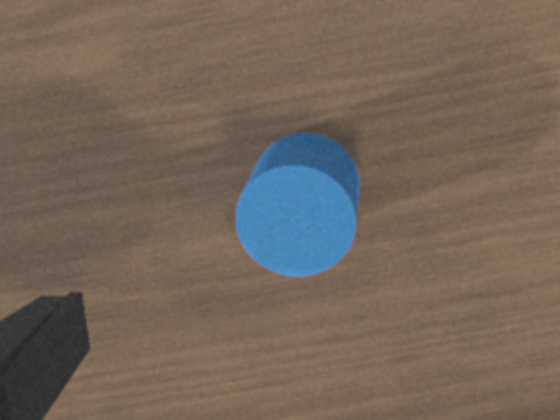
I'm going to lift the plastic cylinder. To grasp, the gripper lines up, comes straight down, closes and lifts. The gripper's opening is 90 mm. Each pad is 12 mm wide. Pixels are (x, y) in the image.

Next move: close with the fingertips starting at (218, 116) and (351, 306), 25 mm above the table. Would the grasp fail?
No
